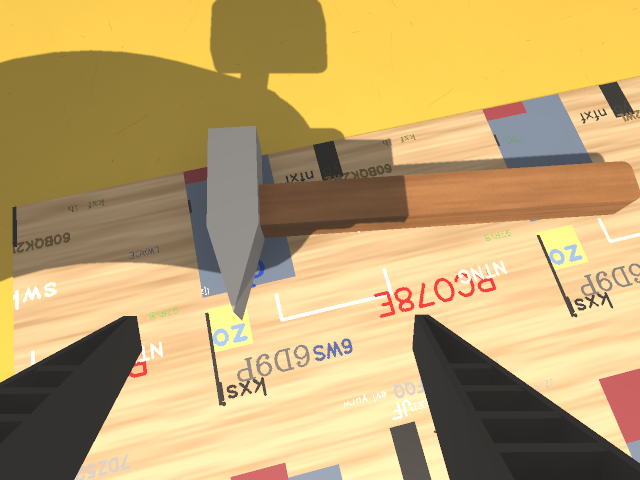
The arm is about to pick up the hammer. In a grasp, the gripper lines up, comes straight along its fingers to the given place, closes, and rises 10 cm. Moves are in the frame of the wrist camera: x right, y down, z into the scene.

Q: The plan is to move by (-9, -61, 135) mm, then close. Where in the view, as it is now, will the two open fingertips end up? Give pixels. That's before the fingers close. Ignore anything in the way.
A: (224, 167) and (344, 167)

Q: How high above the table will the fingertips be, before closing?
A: 6 mm

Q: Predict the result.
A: A finger hits the hammer on the way in.

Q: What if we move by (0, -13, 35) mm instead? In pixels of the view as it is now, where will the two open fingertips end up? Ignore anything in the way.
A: (184, 267) and (390, 266)

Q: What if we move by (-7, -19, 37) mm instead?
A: (162, 249) and (365, 248)

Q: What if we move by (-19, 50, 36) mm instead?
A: (123, 467) and (328, 466)

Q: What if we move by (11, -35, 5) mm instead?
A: (193, 186) and (454, 185)
